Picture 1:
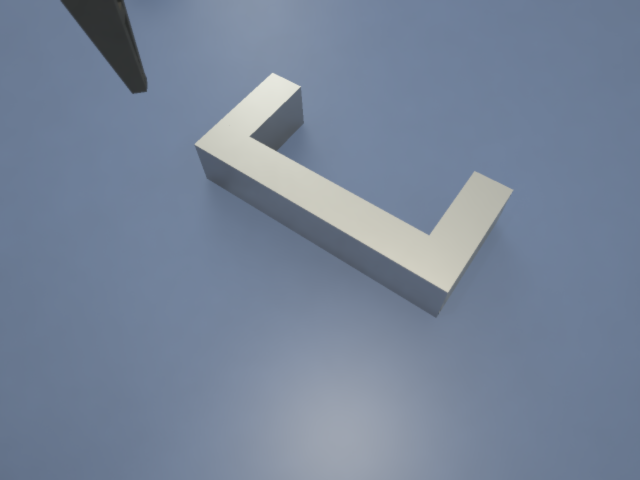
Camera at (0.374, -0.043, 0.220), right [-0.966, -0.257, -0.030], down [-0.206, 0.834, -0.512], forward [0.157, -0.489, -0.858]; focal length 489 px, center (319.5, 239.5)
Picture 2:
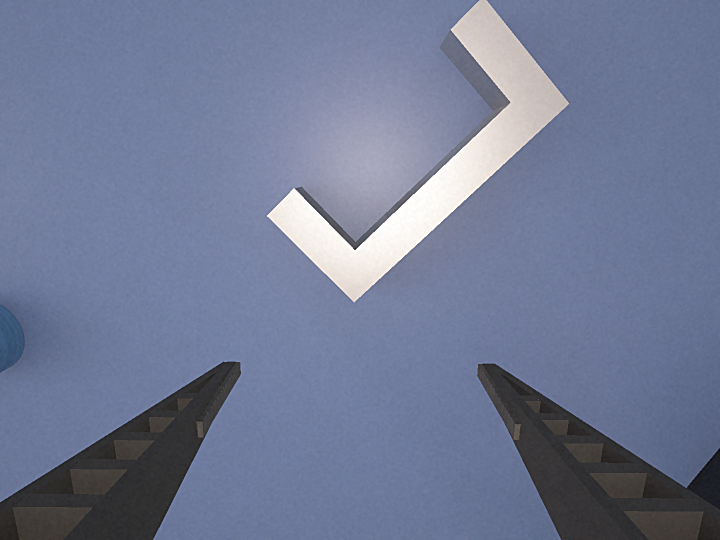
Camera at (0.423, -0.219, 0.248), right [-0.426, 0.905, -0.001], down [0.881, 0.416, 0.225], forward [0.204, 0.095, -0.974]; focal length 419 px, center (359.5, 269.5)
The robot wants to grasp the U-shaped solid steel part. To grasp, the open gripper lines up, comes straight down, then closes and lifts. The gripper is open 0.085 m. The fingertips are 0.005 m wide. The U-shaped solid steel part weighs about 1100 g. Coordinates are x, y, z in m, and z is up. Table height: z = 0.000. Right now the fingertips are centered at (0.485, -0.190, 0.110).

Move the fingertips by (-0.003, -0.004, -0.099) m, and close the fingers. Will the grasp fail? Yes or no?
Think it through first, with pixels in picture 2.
Open fingertips: (283, 284) and (427, 285)
Their height above the table: 0.011 m
Way in: clear.
The fingers overlap it by 0.018 m from their tips.
They meet a corner or a slope.
That's too steep for friction to hold.
Answer: Yes

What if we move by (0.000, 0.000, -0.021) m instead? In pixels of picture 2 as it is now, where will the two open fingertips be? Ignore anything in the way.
(254, 345) and (462, 346)

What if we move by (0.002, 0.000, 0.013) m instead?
(227, 390) and (485, 392)
